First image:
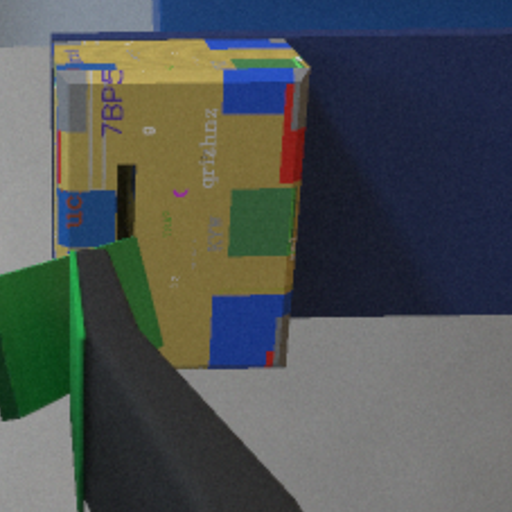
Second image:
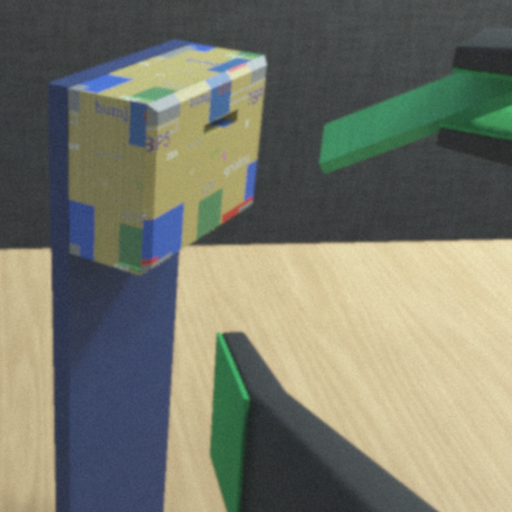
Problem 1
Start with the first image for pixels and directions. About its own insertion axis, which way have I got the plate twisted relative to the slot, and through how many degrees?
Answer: Counterclockwise, through 19.1 degrees.
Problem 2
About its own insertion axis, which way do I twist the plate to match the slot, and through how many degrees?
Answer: Clockwise, through 19.1 degrees.
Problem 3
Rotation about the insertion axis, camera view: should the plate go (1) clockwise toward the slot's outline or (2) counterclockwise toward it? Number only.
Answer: 1
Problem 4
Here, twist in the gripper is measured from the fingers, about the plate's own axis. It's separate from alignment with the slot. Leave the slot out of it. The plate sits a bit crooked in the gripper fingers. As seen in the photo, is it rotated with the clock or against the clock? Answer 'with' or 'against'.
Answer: against
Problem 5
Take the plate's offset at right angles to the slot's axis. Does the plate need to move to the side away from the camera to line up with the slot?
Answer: No
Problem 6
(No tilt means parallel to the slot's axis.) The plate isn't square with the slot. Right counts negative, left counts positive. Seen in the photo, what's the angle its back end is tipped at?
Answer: 24.8°
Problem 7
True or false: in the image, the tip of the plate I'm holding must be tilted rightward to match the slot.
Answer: False
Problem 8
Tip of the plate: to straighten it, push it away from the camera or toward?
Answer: Toward
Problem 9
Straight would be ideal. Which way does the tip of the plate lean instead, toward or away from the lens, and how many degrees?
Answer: Away from the lens, 20.8°
